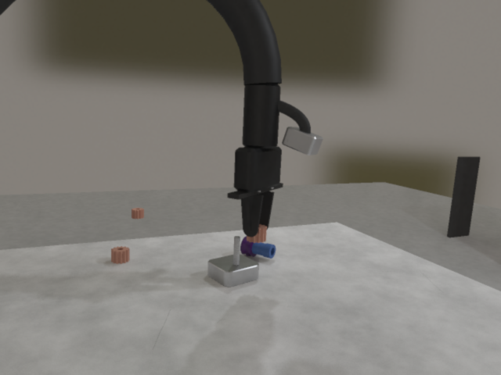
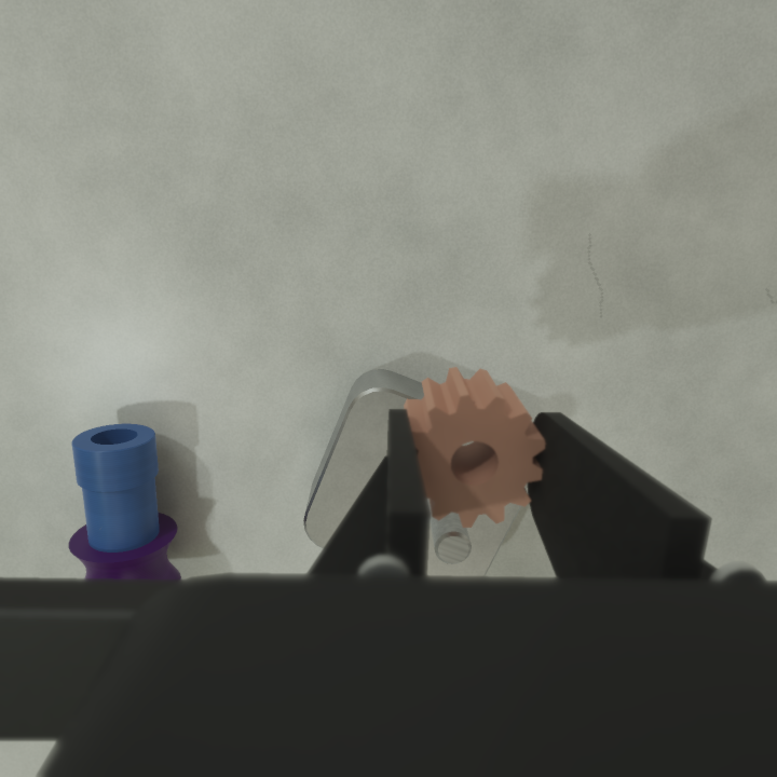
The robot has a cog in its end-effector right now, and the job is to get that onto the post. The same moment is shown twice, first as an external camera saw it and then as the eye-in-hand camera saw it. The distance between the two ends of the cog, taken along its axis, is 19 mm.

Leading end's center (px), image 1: (256, 240)
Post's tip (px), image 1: (237, 236)
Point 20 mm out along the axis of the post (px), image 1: (237, 222)
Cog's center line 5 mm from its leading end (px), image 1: (256, 236)
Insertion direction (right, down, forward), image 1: [-0.04, 0.98, 0.17]
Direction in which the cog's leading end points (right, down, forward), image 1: [-0.04, 0.99, 0.16]
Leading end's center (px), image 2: (461, 426)
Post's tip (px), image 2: (453, 549)
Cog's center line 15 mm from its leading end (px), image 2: (471, 455)
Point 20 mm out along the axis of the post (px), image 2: (465, 605)
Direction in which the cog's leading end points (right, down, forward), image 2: [-0.01, -0.30, 0.96]
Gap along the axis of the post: 1.0 mm
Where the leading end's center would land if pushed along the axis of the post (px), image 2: (461, 425)
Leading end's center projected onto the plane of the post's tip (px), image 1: (256, 240)
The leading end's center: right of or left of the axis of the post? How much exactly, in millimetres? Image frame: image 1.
Right, 25.7 mm
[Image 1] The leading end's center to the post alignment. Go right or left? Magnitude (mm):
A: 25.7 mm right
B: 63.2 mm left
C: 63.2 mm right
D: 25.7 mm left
D
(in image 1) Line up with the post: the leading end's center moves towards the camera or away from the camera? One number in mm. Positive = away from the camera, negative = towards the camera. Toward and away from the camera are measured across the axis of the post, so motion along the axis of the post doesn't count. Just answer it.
15.3
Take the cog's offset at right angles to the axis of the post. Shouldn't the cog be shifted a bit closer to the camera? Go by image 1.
No
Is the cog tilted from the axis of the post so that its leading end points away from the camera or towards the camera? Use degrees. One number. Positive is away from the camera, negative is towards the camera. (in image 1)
-1
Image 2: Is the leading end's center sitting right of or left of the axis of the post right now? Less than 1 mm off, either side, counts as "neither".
Right
